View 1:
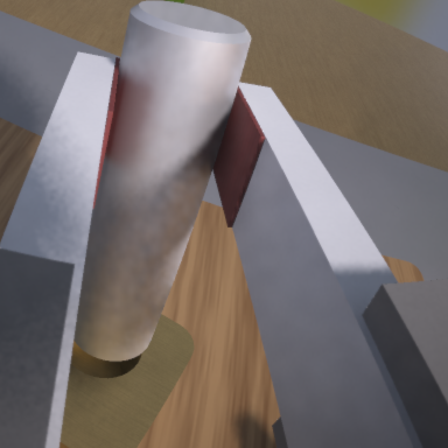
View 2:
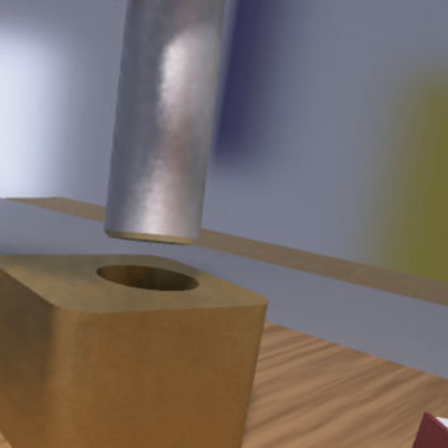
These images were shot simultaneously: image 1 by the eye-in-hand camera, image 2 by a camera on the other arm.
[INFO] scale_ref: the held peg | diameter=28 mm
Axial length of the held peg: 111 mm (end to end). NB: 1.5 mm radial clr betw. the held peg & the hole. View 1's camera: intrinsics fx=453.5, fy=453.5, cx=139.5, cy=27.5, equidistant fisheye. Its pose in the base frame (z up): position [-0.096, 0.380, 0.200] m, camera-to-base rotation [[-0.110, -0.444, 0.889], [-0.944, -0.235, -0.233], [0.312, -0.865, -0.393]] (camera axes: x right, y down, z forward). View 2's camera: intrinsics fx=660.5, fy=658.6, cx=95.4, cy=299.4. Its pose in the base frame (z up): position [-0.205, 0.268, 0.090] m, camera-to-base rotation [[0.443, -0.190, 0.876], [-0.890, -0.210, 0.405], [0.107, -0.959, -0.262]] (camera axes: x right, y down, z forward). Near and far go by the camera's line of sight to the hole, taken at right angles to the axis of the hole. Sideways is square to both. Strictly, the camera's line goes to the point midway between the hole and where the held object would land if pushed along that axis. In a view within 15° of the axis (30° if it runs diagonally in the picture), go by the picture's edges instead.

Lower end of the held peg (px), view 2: (150, 241)
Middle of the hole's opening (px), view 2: (147, 277)
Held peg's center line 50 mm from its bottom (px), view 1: (139, 226)
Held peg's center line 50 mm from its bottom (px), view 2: (168, 68)
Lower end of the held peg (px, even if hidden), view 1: (110, 330)
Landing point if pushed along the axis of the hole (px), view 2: (145, 277)

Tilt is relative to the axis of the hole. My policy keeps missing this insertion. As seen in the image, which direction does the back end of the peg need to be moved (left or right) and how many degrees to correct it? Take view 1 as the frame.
Right, 10 degrees
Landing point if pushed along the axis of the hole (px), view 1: (101, 343)

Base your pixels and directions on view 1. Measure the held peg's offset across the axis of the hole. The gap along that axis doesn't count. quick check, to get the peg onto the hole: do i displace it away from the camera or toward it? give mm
away from the camera, 1.0 mm

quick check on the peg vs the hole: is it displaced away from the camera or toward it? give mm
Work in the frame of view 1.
toward the camera, 1.0 mm
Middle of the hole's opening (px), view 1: (101, 340)

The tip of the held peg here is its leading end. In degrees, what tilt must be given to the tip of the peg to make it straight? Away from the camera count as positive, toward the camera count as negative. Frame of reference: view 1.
+6°

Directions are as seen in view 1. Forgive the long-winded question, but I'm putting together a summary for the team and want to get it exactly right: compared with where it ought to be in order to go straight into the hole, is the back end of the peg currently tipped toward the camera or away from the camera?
Away
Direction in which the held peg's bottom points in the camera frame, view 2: [-0.10, 0.99, 0.07]
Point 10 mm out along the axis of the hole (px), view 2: (151, 244)
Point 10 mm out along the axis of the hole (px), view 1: (109, 329)

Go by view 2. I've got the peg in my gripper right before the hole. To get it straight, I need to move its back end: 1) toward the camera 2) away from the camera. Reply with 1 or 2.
1

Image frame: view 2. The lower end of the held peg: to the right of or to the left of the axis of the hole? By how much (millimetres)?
Left, 0.5 mm
